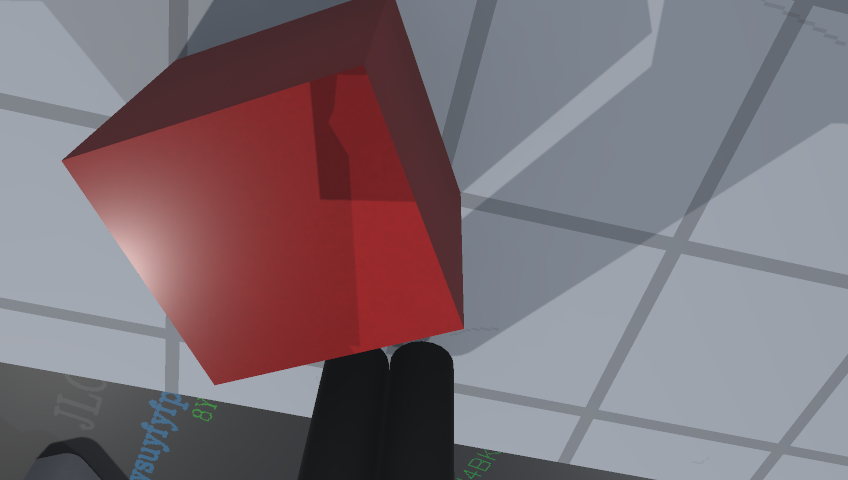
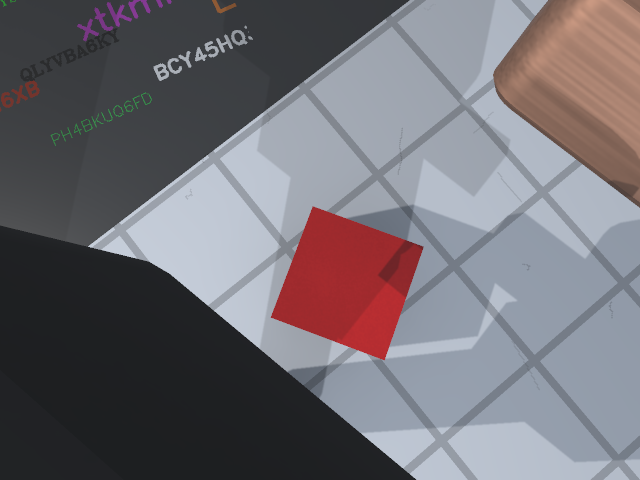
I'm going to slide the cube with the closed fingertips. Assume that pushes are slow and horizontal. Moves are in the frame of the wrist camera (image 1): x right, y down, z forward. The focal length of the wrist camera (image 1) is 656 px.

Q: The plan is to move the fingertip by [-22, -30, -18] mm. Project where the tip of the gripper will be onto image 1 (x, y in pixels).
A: [261, 228]

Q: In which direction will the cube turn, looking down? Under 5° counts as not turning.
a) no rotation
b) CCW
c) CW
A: c
